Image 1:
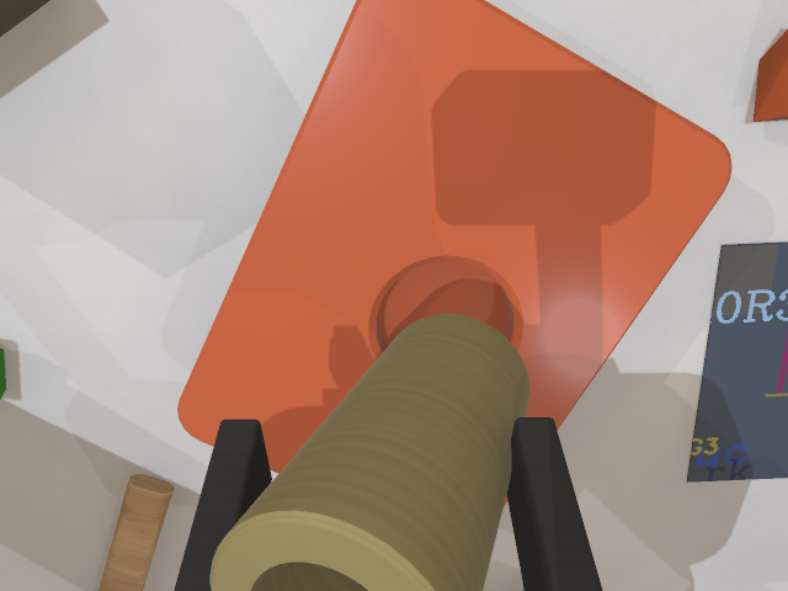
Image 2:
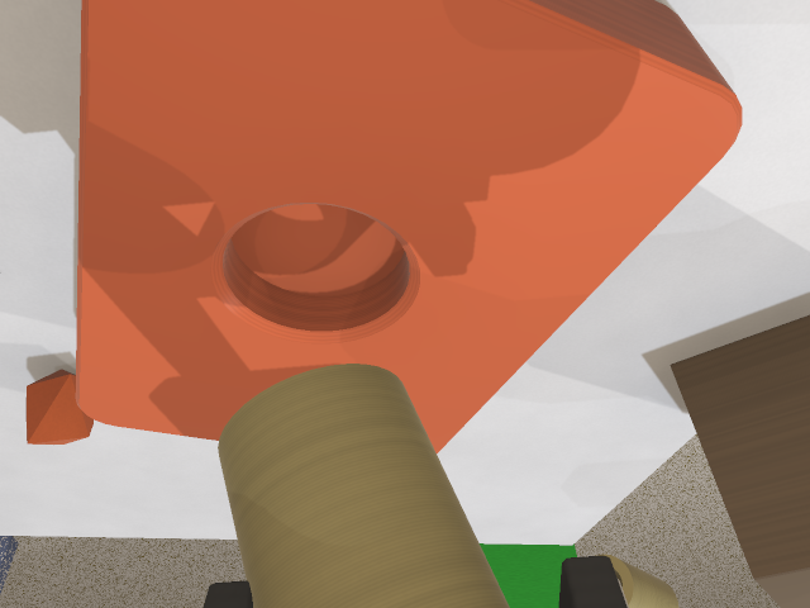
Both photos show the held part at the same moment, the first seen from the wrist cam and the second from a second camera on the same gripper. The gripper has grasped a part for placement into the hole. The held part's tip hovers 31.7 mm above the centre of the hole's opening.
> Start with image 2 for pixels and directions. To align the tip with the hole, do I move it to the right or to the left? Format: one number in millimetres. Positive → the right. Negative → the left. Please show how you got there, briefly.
Tip at (316, 426), hole at (317, 282)
Gap along the axis ≈ 31.7 mm
Pushed straight in, it lands at (324, 284)
Its miss has a component of 7.1 px to the right
Scale that way ≈ 5.08 px/mm
Offset = 7.1 / 5.08 = 1.4 mm
=> -1.4
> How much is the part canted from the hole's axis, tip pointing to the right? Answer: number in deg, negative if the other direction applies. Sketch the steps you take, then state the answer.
Tip at (316, 426)
20 mm back along its center line: (356, 539)
If it were straight, that would be at (310, 550)
The difference has a component of 44.9 px to the right
At about 6.91 px/mm, that's 44.9 / 6.91 = 6.5 mm
Its back end leans asin(6.5 / 20) = 19° that way, so its tip points to the left
=> -19
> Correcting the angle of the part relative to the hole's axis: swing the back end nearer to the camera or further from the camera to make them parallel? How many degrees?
further, 4 degrees
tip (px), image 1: (454, 384)
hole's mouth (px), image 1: (445, 330)
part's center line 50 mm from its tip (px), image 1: (371, 543)
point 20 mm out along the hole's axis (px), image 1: (453, 363)
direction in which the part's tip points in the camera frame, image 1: [0.32, -0.31, 0.89]
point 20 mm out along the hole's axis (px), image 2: (312, 366)
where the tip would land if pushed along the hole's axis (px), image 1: (441, 327)
